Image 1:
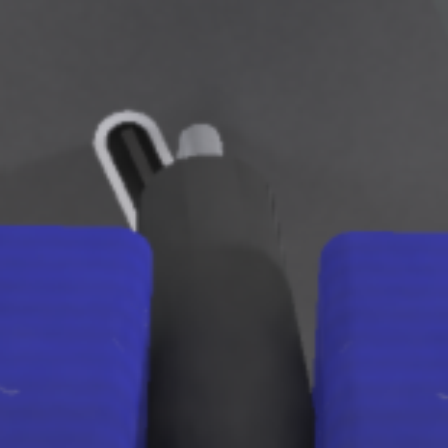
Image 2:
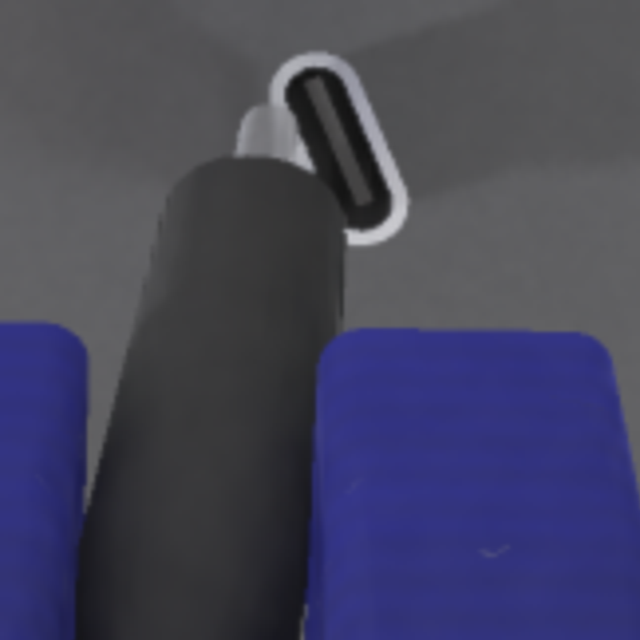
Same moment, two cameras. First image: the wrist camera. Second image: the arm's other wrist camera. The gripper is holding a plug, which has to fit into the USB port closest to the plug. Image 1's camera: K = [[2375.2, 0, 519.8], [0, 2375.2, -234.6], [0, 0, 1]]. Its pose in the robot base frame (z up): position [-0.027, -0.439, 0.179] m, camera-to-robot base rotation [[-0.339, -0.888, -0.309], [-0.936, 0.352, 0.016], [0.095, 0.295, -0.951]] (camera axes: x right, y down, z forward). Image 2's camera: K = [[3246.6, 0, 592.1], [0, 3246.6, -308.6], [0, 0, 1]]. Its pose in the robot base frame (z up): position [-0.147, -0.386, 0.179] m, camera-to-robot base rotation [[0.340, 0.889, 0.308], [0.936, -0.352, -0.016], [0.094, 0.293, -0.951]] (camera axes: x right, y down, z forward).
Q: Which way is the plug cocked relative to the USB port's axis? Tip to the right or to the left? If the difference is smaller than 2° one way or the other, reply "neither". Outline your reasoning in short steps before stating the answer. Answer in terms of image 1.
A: Tip at (197, 185)
20 mm back along its center line: (218, 345)
If it were straight, that would be at (184, 360)
The difference has a component of 31.7 px to the right
At about 19.01 px/mm, that's 31.7 / 19.01 = 1.7 mm
Its rear end leans asin(1.7 / 20) = 5° that way, so its tip points to the left
Answer: Left
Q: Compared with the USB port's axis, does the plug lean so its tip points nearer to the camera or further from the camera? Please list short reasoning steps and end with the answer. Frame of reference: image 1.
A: If it were straight, the plug would be seen about 27° from end-on
It's seen about 25° from end-on
Its rear end leans 27 - 25 = 2° nearer to the camera, so its tip points further from the camera
Answer: Further
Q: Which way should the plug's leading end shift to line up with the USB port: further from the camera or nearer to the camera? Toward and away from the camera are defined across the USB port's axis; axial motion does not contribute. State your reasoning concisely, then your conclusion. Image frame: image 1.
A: Image 1: tip at (197, 185), USB port at (146, 181)
Image 2: tip at (267, 185), USB port at (339, 149)
Let g be the gap along the axis, d the offset away from image 1's camera, and s the offset to the right in image 1
s ≈ 3.1 mm
In image 1 it looks 0.0 mm out along the axis: 0.46 g + 0.89 d - 0.02 s = 0.0
In image 2 it looks 1.4 mm out along the axis: 0.42 g - 0.9 d - 0.13 s = 1.4
Solving: g = 2.1 mm, d = -1.0 mm
Answer: Further
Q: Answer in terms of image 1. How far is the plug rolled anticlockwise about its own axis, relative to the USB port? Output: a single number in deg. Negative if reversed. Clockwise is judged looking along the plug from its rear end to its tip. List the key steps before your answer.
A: Across its tip, its midline runs from (177, 185) to (218, 185)
Matched to the USB port, that would run from (178, 193) to (217, 177)
So it's rolled about 24° clockwise
Answer: -24
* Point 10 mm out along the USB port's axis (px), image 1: (137, 260)
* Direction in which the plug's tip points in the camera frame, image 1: [-0.18, -0.26, 0.95]
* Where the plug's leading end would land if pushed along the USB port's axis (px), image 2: (267, 165)
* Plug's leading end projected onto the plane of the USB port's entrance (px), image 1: (199, 169)
